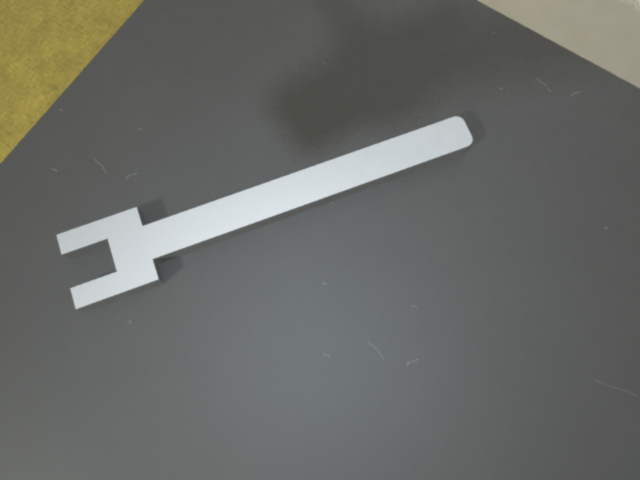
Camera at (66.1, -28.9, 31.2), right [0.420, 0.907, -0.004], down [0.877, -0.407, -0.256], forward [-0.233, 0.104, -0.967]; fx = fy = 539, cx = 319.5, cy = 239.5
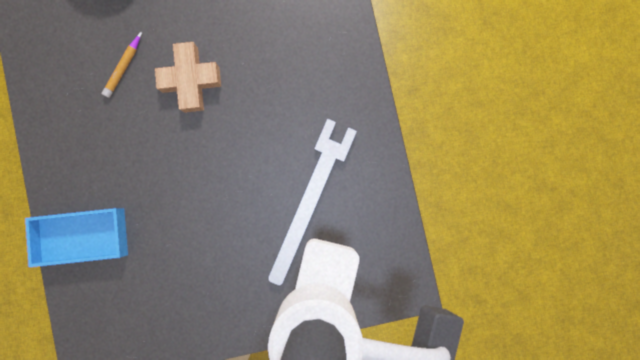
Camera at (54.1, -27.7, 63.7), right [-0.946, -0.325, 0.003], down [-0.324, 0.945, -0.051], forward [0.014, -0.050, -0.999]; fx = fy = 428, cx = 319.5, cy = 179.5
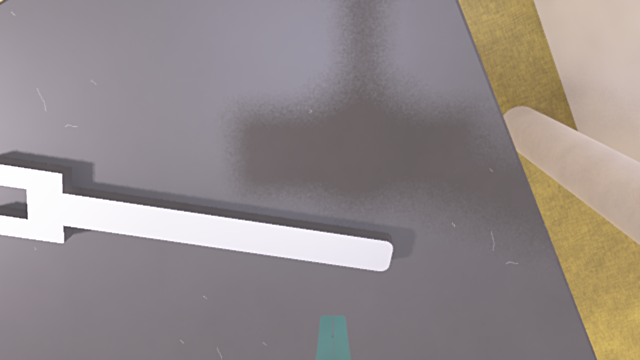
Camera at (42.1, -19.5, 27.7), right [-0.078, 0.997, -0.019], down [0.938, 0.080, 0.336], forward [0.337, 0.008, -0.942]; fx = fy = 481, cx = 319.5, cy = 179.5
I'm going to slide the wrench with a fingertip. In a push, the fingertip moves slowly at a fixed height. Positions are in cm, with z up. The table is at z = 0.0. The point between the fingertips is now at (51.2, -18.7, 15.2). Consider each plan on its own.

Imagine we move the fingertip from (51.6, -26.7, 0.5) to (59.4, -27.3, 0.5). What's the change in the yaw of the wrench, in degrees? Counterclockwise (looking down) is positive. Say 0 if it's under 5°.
-24

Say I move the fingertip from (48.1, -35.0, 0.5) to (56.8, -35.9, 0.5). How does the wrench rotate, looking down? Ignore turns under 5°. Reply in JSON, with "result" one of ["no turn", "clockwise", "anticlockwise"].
{"result": "anticlockwise"}

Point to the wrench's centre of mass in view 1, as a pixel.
(256, 207)

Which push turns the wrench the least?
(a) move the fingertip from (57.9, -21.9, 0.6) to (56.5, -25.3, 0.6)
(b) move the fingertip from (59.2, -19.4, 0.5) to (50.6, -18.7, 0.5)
(a)

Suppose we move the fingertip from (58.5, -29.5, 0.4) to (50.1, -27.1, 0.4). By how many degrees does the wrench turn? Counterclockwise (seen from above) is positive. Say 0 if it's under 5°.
-19

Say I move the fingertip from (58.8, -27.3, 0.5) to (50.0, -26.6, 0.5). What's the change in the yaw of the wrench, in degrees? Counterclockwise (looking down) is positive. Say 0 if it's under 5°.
30
